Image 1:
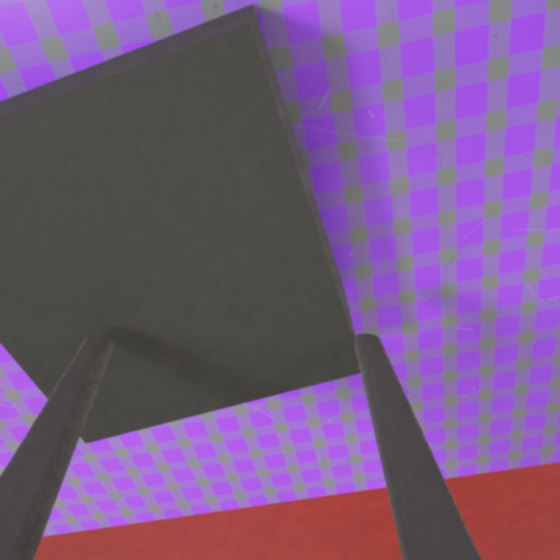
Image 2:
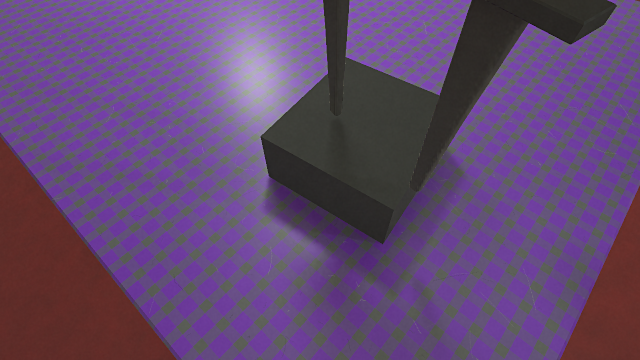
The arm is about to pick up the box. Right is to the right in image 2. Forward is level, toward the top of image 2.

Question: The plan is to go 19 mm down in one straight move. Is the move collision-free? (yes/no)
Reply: no
